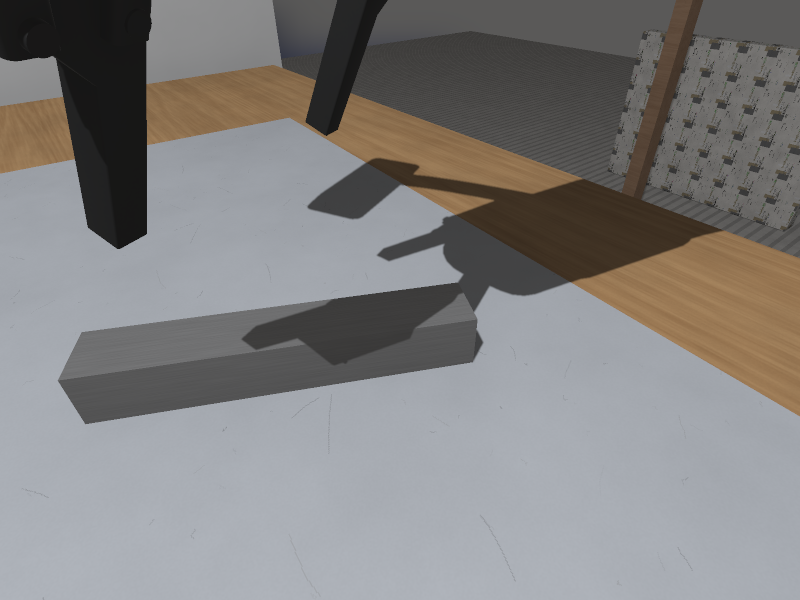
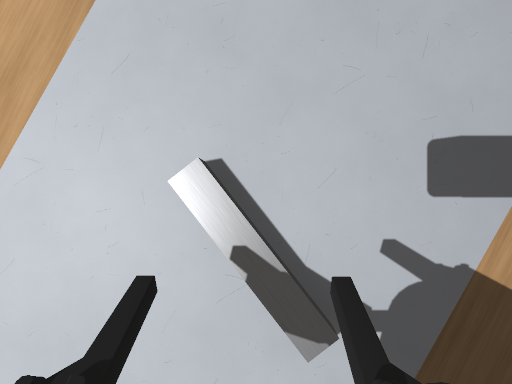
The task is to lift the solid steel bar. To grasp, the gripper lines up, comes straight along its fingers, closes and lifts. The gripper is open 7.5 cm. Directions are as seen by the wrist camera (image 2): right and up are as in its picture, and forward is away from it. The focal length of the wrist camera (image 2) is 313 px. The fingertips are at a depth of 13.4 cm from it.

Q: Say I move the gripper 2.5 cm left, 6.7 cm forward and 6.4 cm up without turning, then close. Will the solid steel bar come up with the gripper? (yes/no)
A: no
